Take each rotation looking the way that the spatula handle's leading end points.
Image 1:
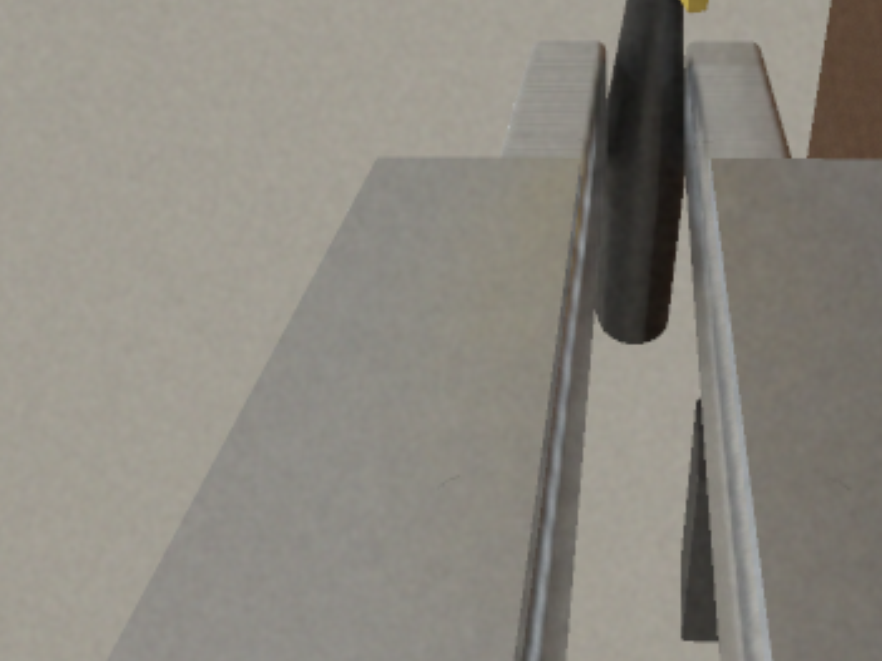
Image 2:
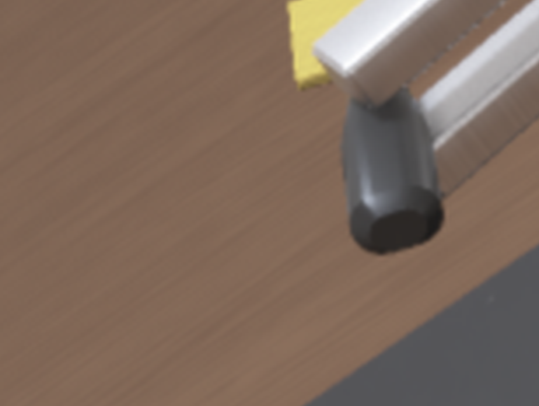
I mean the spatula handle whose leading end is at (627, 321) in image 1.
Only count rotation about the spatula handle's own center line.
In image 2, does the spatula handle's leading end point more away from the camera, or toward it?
toward

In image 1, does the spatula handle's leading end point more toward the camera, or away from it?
away

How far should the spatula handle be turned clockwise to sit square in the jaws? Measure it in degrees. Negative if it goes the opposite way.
+17
